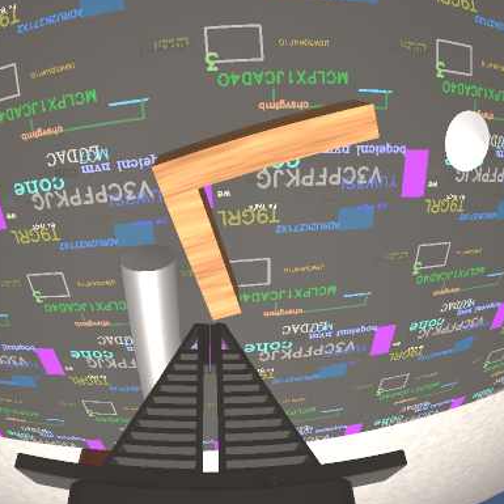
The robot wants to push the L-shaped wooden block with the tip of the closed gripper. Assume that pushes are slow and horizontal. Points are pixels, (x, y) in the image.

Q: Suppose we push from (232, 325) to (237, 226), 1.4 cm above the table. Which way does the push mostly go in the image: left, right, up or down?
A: up

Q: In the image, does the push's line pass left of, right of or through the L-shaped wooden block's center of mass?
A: Through it

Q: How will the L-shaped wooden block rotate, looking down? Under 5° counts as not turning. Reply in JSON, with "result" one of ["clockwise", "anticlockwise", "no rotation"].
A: {"result": "no rotation"}
